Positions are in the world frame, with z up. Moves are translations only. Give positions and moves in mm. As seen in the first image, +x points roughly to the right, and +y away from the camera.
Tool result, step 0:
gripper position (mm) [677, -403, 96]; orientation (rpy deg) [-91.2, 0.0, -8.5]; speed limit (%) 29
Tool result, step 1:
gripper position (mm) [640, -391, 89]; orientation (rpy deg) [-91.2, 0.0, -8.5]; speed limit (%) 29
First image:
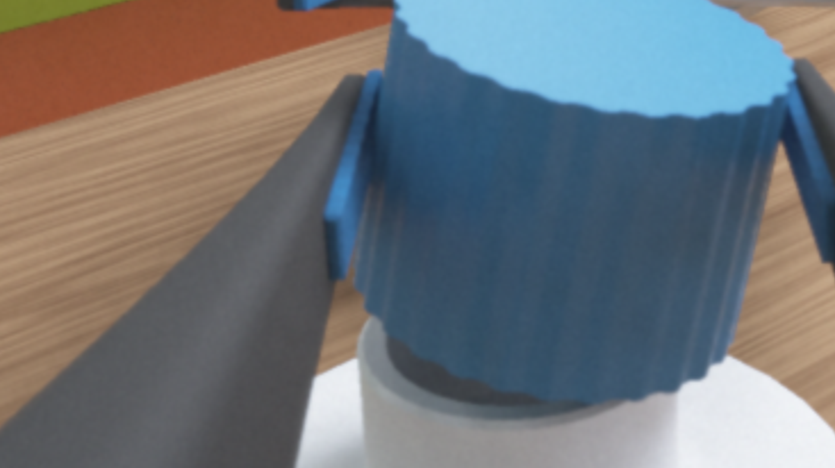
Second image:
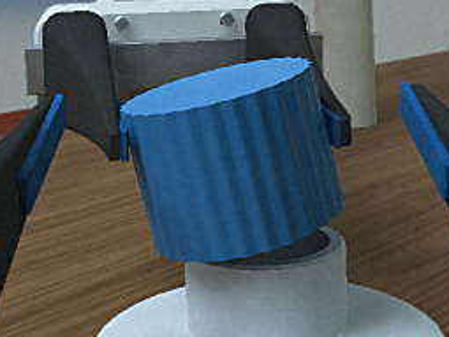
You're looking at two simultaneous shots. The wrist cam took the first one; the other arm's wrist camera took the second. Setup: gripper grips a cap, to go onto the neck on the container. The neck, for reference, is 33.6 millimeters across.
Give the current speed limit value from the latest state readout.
29%
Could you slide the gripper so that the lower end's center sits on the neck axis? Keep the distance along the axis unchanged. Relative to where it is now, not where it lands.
[-3, 0, 0]
